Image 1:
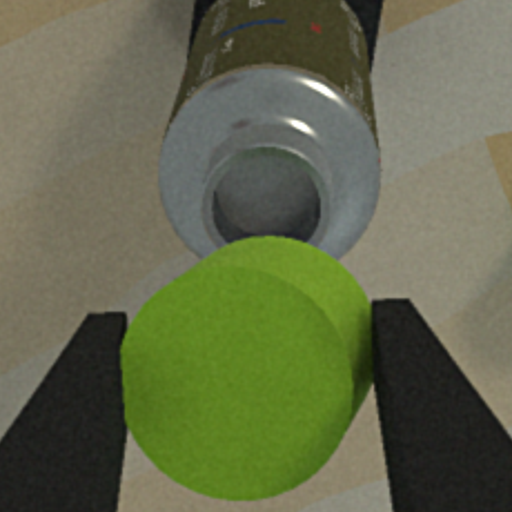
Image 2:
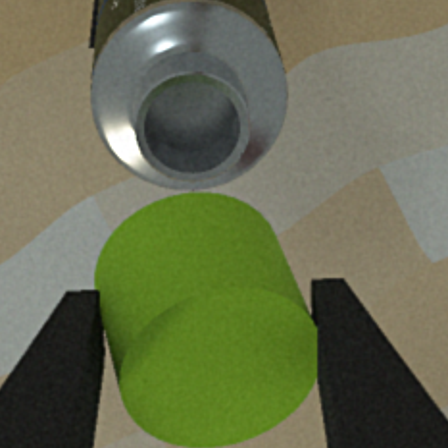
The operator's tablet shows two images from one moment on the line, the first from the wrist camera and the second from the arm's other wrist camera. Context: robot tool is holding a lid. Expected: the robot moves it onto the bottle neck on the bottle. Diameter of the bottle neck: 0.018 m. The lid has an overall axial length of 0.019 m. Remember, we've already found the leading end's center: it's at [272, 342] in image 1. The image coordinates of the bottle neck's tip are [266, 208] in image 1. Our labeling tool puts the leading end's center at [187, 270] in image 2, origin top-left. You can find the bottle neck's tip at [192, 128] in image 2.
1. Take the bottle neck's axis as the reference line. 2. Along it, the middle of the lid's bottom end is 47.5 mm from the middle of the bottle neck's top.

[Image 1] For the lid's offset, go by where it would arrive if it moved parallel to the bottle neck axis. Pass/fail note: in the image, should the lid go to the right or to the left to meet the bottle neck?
To the left
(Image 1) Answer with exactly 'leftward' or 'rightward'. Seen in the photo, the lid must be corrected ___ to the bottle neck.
leftward
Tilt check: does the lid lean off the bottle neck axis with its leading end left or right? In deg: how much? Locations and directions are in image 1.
Right, 11 degrees
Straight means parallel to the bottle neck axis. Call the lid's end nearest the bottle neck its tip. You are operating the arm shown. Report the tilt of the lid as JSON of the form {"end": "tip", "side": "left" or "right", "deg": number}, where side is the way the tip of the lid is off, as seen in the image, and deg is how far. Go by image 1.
{"end": "tip", "side": "right", "deg": 11}
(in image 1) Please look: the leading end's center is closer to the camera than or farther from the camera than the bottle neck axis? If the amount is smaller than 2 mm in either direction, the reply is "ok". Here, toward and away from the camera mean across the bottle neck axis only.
ok
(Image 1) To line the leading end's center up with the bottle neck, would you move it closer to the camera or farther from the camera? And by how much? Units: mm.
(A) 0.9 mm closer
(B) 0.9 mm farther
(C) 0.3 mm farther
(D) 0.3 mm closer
B
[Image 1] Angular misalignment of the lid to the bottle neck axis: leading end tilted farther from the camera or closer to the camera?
Farther
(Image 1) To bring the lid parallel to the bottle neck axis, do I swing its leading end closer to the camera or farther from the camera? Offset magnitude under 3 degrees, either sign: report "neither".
Closer
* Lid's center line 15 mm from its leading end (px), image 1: [242, 375]
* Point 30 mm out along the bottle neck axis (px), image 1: [258, 289]
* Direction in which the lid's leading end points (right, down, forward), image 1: [0.21, -0.19, 0.96]
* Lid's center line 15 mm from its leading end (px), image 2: [213, 347]
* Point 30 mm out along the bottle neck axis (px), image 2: [199, 207]
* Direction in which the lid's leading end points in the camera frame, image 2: [-0.21, -0.59, 0.78]
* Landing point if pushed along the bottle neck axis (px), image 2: [178, 133]
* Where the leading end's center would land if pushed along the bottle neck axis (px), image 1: [281, 203]
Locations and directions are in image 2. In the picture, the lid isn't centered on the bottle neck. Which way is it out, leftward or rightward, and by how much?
Leftward, 2.1 mm
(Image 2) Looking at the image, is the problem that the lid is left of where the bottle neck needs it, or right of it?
It's left of it.
